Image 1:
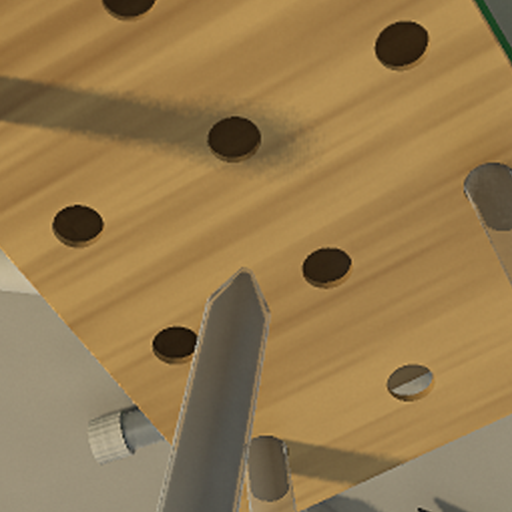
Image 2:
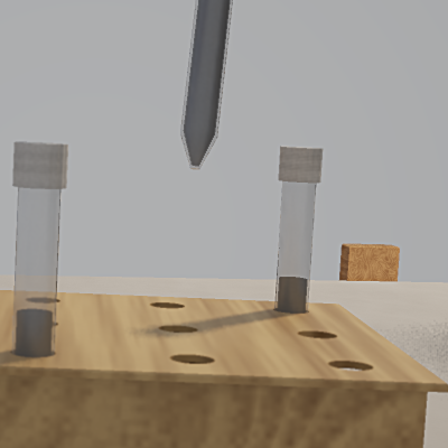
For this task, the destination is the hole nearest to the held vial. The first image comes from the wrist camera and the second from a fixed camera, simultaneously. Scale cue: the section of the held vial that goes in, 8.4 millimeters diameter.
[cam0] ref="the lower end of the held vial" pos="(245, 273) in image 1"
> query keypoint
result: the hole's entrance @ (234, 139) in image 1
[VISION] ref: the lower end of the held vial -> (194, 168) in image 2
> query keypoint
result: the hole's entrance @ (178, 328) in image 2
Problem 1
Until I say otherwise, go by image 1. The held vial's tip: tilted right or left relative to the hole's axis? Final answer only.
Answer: Right

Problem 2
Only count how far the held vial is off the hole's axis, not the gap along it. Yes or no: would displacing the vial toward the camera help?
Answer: No

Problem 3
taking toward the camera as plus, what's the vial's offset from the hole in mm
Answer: +1.5 mm
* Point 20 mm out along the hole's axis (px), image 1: (245, 210)
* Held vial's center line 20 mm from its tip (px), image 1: (223, 384)
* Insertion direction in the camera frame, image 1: [0.00, -0.41, 0.91]
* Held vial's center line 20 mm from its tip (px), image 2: (205, 81)
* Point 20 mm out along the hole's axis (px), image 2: (182, 240)
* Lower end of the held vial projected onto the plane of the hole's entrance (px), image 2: (186, 328)
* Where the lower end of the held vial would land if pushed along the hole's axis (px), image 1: (224, 133)

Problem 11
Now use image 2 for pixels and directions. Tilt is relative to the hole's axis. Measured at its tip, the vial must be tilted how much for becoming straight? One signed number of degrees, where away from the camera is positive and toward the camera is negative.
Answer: +12.9°

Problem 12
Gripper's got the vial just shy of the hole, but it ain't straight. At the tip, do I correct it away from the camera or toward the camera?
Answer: Away
